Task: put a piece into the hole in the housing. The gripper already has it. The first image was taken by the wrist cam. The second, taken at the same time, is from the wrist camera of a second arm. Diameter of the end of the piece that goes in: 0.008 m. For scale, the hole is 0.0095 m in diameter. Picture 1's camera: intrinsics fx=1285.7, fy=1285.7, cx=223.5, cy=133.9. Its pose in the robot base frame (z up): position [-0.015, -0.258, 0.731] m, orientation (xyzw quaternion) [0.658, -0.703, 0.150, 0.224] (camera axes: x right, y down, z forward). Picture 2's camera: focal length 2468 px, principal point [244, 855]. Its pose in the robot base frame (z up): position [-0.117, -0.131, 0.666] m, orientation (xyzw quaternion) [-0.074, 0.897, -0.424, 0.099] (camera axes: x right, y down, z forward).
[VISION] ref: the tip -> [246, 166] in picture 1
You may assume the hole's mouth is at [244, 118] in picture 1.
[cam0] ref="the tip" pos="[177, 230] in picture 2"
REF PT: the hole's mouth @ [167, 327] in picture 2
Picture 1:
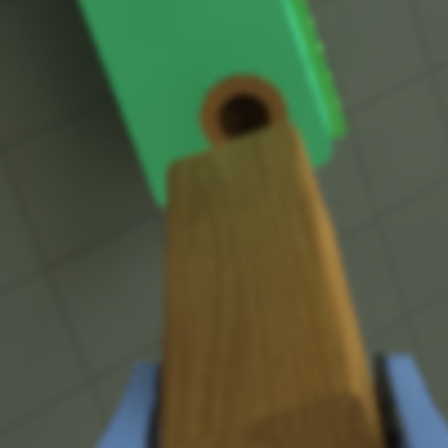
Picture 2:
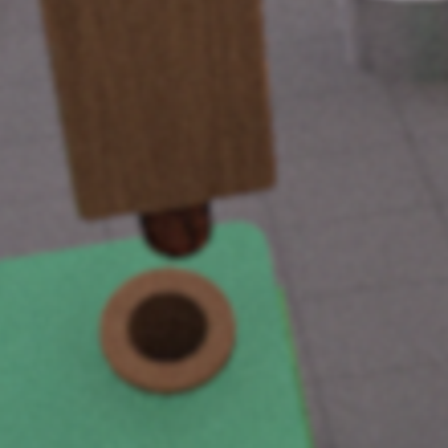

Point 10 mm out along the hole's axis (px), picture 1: [243, 136]
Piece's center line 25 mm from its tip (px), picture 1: [252, 218]
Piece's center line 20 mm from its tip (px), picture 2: [161, 111]
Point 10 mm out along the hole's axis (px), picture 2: [162, 281]
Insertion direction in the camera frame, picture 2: [0.02, 0.30, 0.95]
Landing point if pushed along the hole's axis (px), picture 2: [185, 325]
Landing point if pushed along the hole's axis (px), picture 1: [246, 129]
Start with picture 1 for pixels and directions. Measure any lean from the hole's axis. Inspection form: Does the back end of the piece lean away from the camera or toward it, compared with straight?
The back end leans 2° toward the camera.
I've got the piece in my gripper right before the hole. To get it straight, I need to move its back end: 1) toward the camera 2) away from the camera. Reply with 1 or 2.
2
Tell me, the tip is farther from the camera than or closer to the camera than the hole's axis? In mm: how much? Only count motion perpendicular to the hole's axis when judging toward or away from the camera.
2.0 mm farther
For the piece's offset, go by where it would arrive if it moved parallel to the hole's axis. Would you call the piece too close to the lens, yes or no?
No
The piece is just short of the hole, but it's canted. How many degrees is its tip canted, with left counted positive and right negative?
+2°
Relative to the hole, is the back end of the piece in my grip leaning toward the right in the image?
Yes
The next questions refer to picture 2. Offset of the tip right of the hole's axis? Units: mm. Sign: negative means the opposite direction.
2.1
